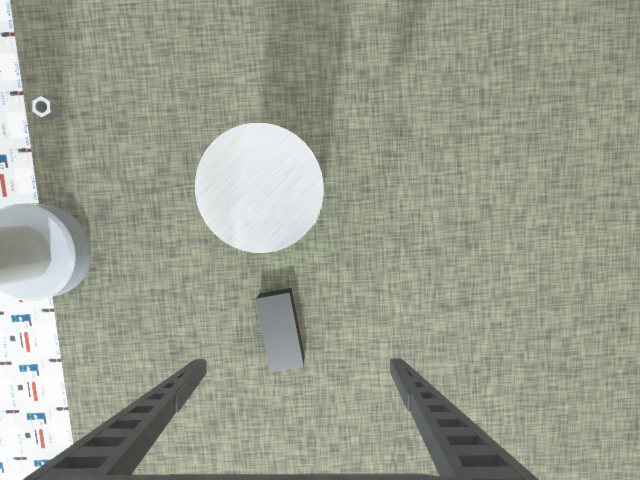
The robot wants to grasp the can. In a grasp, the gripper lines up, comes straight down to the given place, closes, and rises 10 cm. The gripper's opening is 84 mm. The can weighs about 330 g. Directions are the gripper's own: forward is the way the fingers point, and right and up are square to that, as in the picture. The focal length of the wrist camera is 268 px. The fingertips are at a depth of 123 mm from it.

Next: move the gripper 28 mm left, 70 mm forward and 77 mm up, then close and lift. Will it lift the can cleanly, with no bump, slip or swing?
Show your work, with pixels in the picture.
Open fingertips: [203, 205] and [324, 204]
Their height above the table: 73 mm
Way in: clear.
The fingers overlap it by 49 mm from their tips.
Width at the pads: 65 mm
Once gripped, the pads press on it about 5° from head-on.
Weight: about 330 g
Center of mass: [277, 198], 6 mm horizontally from the middle of where it's gripped
The pads can hold that.
Answer: Yes.
